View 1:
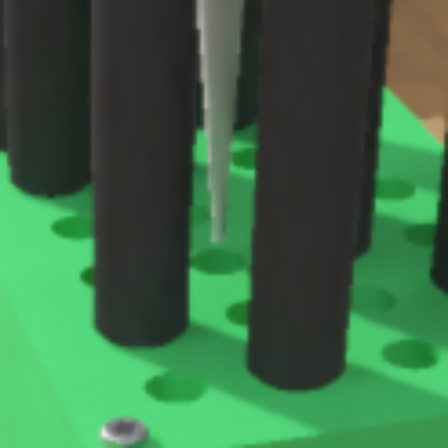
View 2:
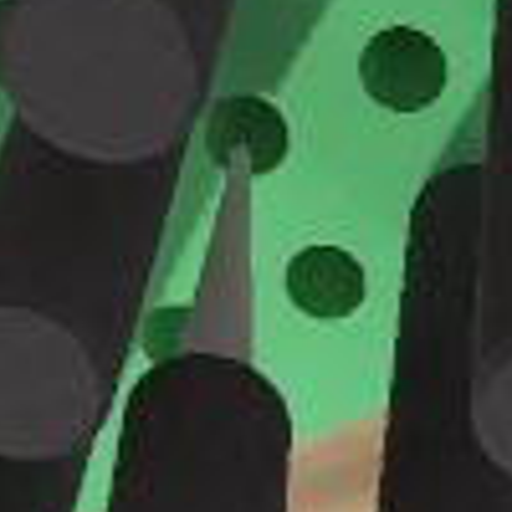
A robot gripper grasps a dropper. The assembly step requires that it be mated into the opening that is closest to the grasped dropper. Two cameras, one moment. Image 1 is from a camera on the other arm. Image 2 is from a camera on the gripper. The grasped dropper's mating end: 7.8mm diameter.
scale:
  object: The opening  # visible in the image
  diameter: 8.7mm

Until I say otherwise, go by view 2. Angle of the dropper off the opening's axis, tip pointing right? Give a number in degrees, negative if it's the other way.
-3
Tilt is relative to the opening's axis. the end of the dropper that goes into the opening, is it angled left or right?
left
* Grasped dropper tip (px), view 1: (218, 240)
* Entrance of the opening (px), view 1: (218, 262)
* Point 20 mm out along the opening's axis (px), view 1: (222, 139)
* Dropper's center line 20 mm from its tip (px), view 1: (219, 119)
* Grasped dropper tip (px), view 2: (241, 151)
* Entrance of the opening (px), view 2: (245, 136)
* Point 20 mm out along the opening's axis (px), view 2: (223, 229)
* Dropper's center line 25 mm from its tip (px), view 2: (225, 279)
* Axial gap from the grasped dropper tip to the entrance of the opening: 3.6 mm
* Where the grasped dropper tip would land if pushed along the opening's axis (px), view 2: (245, 135)
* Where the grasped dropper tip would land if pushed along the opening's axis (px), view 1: (218, 262)
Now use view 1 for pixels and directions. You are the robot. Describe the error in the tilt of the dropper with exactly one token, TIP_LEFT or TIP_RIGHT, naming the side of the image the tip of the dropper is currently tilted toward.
TIP_RIGHT
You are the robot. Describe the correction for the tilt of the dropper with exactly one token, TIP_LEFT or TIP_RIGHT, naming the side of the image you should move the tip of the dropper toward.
TIP_LEFT
